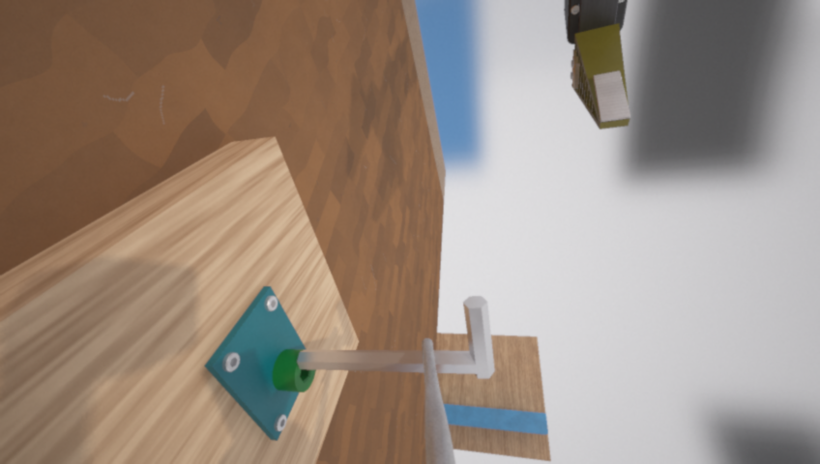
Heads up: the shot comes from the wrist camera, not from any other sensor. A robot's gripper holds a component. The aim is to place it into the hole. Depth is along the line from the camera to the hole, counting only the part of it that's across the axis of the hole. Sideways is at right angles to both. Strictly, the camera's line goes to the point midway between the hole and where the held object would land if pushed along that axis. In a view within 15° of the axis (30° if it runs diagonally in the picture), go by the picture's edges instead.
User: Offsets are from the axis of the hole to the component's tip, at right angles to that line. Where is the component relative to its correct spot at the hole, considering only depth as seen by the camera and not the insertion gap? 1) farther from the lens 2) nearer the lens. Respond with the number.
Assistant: 2
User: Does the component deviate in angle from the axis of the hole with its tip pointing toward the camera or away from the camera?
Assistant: Away
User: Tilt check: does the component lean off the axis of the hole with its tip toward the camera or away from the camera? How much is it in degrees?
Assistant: Away, 2°
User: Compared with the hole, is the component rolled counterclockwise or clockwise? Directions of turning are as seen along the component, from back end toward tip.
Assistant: Clockwise
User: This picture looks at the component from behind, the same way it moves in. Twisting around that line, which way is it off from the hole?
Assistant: Clockwise.
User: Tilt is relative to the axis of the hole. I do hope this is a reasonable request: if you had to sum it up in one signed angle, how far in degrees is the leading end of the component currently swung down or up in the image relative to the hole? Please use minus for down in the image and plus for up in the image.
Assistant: -2°
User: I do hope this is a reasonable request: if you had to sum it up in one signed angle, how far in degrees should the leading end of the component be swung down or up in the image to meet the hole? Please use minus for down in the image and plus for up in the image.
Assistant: +2°
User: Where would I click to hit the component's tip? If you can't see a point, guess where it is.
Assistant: [301, 359]
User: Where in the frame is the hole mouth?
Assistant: [306, 370]
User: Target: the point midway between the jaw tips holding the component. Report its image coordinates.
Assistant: [428, 353]
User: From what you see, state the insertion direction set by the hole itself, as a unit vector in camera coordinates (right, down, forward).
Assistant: [-0.97, 0.04, 0.25]
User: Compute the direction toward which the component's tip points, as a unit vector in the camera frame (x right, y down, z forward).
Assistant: [-0.96, 0.08, 0.26]
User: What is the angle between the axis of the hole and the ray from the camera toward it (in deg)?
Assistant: 60°
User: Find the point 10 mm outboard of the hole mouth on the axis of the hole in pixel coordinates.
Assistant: [325, 372]
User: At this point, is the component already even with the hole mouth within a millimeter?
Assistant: Yes
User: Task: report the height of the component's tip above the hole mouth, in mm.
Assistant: 0.3 mm
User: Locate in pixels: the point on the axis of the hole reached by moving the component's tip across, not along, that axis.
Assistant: [306, 370]
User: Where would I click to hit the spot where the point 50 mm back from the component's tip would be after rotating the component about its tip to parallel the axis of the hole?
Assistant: [407, 366]
